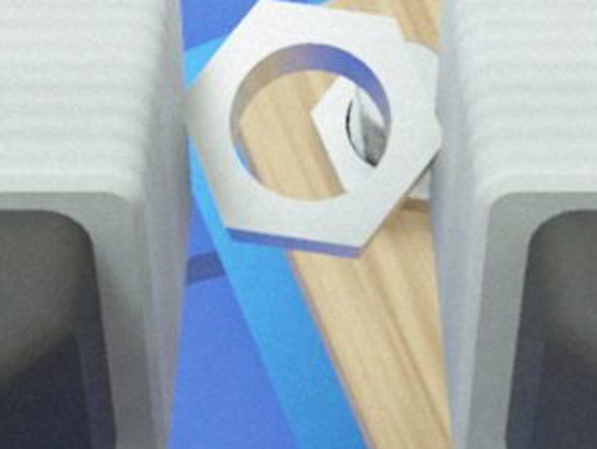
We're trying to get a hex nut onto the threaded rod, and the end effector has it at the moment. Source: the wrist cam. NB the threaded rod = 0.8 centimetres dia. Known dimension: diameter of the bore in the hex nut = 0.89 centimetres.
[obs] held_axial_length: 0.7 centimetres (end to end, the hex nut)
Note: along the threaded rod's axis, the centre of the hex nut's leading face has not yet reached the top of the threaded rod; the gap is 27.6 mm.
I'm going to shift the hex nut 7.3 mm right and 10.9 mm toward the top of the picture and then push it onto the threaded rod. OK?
No. Tilt the hex nut's tail end 2° toward the top of the picture, pivoting on its bottom. Then make that move, and slide it straight on.
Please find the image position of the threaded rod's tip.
(404, 86)
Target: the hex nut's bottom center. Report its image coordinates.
(311, 143)
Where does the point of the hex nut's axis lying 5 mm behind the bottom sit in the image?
(310, 127)
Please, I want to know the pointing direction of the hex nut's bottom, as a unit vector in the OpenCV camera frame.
[0.01, 0.20, 0.98]
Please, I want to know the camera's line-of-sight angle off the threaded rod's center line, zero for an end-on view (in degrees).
15
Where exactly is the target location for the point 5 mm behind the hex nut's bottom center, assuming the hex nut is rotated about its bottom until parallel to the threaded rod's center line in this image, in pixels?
(311, 124)
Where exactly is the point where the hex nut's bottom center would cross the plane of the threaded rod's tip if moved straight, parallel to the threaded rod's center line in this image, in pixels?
(311, 222)
